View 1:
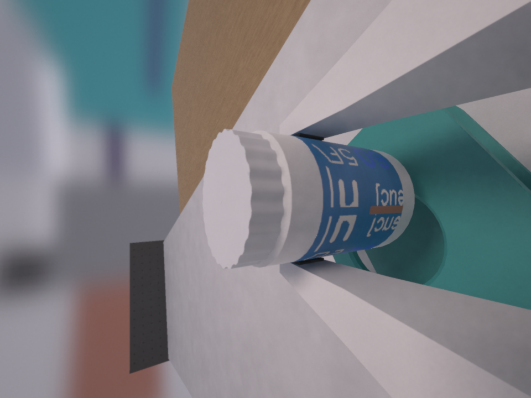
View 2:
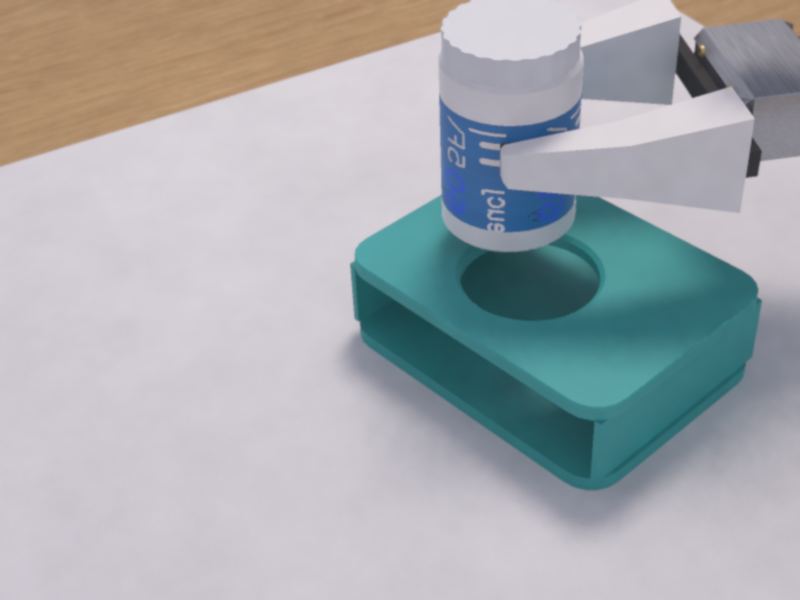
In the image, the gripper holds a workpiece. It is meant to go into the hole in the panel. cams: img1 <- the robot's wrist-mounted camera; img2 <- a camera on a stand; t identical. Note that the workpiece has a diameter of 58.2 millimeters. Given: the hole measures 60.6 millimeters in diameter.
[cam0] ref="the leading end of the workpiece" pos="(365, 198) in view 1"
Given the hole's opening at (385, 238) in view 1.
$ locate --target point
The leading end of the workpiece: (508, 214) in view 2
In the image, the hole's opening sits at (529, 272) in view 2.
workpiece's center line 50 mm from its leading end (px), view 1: (301, 198)
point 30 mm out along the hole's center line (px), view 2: (531, 216)
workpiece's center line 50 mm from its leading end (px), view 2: (509, 116)
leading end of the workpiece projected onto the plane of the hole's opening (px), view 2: (507, 240)
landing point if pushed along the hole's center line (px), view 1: (379, 198)
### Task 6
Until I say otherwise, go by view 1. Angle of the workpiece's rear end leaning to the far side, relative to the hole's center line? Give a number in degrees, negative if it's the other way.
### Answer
0
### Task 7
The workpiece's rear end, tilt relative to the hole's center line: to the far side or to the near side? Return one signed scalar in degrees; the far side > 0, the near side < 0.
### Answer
0
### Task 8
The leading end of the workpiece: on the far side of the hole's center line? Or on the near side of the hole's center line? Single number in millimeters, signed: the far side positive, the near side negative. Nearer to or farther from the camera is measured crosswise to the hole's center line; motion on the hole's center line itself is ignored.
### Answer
0.7
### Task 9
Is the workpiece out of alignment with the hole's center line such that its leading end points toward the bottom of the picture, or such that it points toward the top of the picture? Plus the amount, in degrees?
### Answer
0 degrees
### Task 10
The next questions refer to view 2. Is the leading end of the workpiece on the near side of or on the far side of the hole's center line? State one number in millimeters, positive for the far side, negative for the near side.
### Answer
22.9
